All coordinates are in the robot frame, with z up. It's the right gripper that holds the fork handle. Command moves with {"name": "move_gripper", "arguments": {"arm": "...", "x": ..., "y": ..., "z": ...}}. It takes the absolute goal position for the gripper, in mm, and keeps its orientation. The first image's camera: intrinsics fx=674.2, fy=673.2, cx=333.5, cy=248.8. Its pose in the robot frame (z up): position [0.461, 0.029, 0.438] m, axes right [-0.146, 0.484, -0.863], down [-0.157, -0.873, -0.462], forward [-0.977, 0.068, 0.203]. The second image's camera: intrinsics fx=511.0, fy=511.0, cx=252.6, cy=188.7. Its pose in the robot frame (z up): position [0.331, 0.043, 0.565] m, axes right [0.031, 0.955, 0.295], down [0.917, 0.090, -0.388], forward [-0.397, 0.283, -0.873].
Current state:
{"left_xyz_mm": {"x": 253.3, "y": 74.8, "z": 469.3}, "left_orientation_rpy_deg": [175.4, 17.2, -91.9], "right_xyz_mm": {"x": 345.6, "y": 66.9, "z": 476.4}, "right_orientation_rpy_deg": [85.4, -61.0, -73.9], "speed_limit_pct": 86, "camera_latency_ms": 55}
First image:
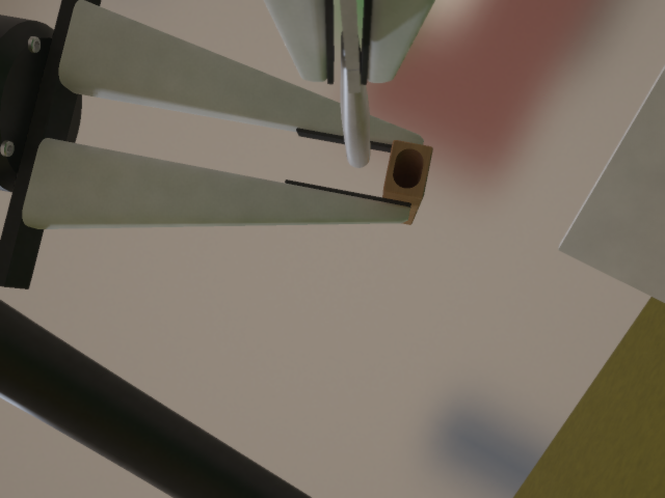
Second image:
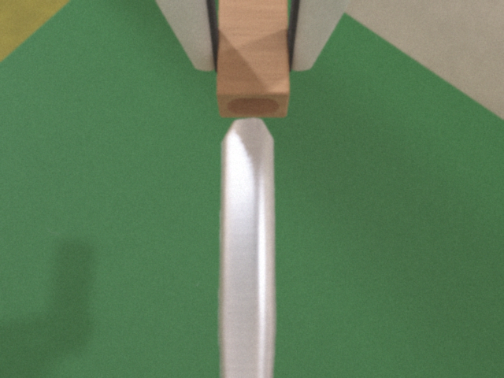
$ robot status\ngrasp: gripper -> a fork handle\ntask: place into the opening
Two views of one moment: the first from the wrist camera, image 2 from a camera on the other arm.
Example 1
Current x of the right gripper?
345.6 mm

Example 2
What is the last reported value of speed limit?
86%

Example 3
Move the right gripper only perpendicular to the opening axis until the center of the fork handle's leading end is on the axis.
{"name": "move_gripper", "arguments": {"arm": "right", "x": 344.1, "y": 72.3, "z": 462.8}}
